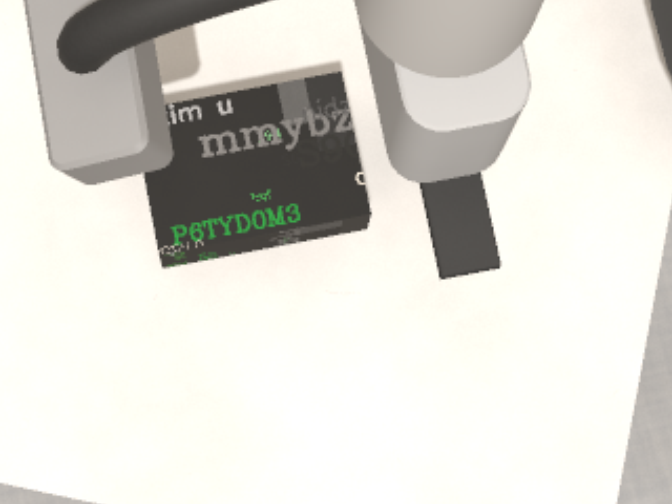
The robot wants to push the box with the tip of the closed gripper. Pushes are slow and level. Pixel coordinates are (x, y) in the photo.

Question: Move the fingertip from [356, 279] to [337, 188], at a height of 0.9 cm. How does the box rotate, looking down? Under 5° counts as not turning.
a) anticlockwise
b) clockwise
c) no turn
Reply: a
